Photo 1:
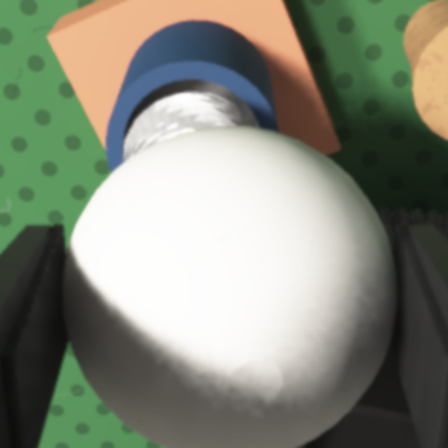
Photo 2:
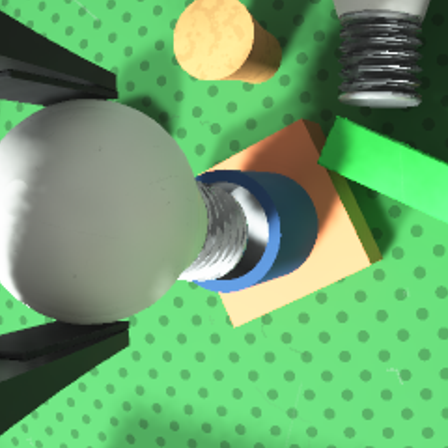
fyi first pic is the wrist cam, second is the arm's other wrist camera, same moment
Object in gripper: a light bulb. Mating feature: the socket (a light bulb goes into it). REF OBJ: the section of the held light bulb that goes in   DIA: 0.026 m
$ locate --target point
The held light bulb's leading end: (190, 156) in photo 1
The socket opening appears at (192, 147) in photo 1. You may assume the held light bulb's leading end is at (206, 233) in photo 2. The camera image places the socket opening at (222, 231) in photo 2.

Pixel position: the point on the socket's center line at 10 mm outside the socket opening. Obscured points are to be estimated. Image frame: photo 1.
(190, 165)

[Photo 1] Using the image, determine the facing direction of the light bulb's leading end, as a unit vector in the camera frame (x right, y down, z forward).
[-0.13, -0.45, 0.88]

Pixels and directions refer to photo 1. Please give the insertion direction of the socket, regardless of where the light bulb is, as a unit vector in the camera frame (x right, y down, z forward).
[0.00, -0.45, 0.89]

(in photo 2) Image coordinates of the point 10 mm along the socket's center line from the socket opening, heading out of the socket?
(206, 233)

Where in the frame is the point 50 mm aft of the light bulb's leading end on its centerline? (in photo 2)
(100, 214)

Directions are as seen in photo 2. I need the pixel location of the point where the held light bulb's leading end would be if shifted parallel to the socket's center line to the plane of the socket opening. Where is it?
(218, 231)

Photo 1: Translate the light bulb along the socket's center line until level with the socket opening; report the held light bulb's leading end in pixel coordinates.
(192, 141)

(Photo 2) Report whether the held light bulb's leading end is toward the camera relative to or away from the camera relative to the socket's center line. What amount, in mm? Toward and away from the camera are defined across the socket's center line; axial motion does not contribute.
Away, 1.1 mm

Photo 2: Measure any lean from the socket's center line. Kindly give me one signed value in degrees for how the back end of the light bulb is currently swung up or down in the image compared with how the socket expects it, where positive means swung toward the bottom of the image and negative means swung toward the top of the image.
-8°

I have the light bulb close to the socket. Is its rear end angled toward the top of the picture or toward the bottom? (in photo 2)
Top
